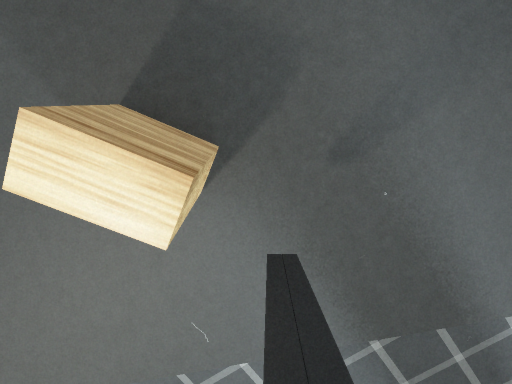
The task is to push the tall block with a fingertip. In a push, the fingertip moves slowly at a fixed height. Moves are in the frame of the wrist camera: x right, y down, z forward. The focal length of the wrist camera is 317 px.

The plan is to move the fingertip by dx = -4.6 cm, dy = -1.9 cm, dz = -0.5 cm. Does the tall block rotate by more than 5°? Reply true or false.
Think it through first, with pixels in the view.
The push goes from [281, 260] to [162, 212].
In the view, it goes mostly left.
The center of mass is at [137, 162]. Projected to the push's height, it's at [123, 169].
The push's line passes below the center of mass.
Pushing left, below the center of mass, turns it clockwise.
Answer: true

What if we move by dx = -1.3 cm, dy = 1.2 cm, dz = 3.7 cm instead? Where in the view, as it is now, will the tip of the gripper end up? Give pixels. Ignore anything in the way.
[249, 267]

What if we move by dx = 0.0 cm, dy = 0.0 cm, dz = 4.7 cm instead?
[274, 241]

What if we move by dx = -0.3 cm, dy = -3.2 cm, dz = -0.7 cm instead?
[273, 180]

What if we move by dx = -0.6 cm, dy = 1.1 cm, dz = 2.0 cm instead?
[265, 275]

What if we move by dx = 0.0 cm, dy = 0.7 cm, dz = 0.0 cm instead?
[281, 278]

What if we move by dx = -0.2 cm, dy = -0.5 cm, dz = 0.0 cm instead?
[276, 246]

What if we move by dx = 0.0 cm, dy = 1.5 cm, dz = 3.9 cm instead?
[275, 272]
